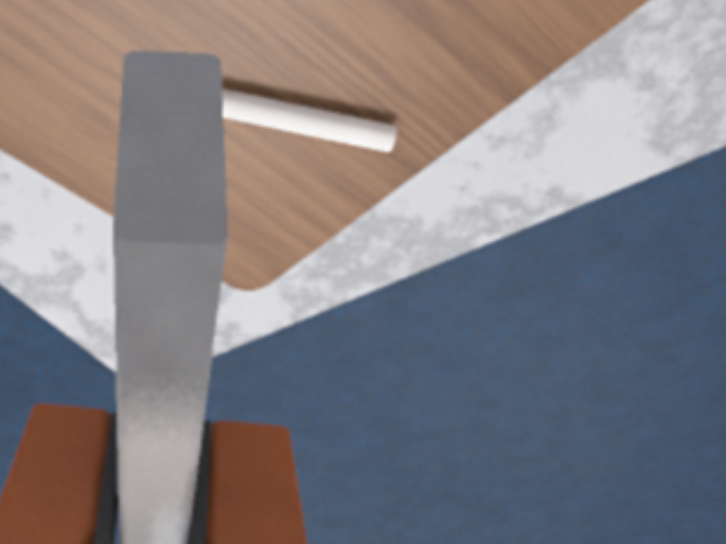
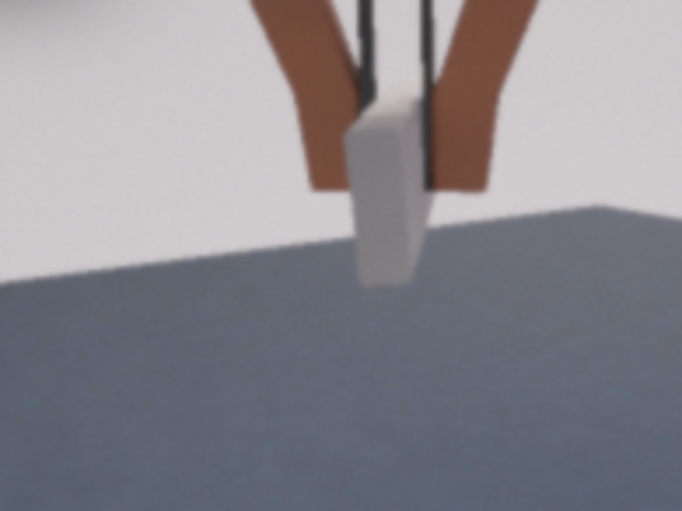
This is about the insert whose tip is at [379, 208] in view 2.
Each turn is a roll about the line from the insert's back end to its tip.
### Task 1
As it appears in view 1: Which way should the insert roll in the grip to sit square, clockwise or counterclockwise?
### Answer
Clockwise
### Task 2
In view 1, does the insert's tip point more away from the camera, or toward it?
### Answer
Toward
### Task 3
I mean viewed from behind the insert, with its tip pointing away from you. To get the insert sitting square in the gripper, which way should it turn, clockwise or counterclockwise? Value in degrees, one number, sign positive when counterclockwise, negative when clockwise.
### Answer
4
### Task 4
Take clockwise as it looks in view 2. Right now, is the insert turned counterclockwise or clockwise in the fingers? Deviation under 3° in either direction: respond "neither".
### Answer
Counterclockwise
